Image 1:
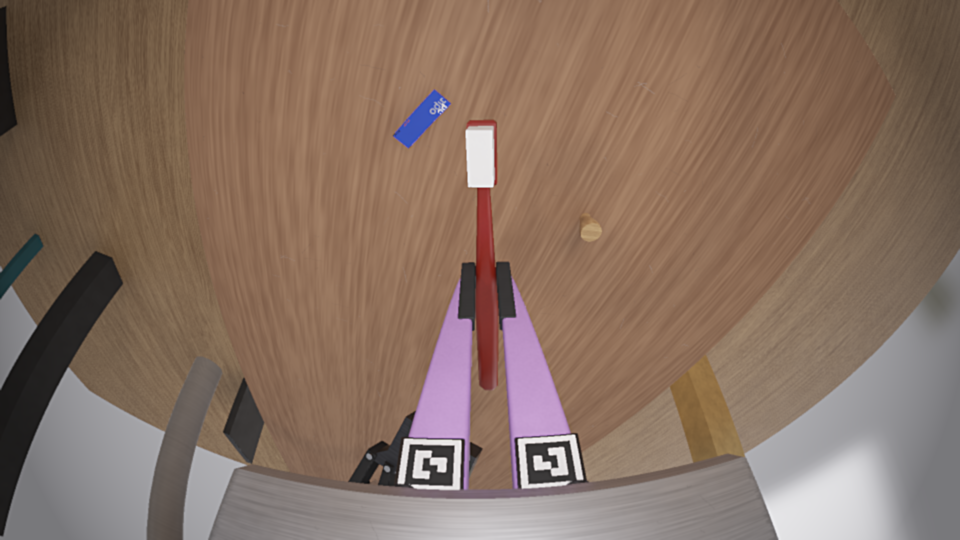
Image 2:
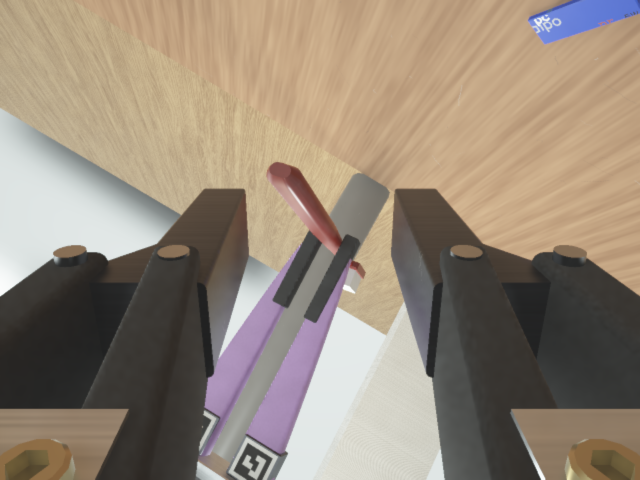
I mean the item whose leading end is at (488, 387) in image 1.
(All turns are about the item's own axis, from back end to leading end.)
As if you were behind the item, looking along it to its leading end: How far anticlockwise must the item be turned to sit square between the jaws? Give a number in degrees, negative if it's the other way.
6
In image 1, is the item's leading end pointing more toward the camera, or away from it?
away
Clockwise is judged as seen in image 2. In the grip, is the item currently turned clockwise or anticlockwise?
anticlockwise
